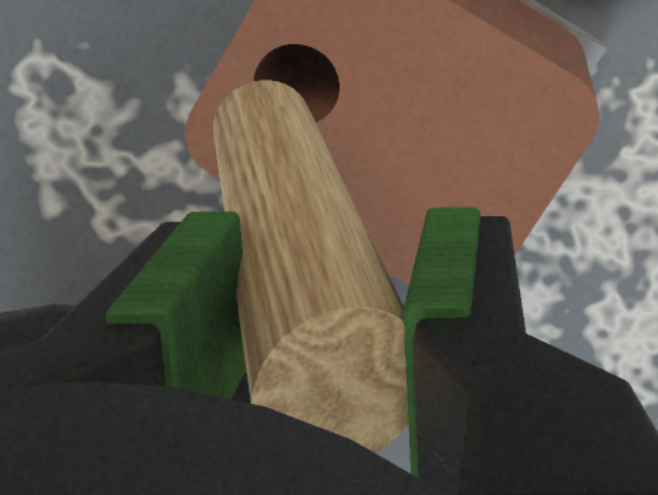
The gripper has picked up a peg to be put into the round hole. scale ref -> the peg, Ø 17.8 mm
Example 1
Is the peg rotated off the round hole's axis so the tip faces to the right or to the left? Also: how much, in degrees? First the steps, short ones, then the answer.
Tip at (262, 125)
50 mm back along its center line: (296, 237)
If it were straight, that would be at (158, 252)
The difference has a component of 131.1 px to the right
At about 7.32 px/mm, that's 131.1 / 7.32 = 17.9 mm
Its back end leans asin(17.9 / 50) = 21° that way, so its tip points to the left
Answer: left, 21 degrees
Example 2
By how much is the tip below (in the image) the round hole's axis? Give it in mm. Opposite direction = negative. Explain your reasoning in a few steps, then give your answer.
Tip at (262, 125), round hole at (296, 85)
Gap along the axis ≈ 25.7 mm
Pushed straight in, it lands at (296, 85)
Its miss has a component of 0.3 px toward the top of the picture
Scale that way ≈ 4.42 px/mm
Offset = 0.3 / 4.42 = 0.1 mm
Answer: -0.1
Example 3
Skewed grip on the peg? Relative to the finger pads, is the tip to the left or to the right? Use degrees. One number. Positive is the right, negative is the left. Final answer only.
-21
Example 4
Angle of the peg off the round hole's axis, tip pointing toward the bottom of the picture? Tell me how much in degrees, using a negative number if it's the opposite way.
0
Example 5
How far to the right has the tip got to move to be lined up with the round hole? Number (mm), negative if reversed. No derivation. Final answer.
0.1
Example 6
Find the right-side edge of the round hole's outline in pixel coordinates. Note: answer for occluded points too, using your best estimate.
(339, 85)
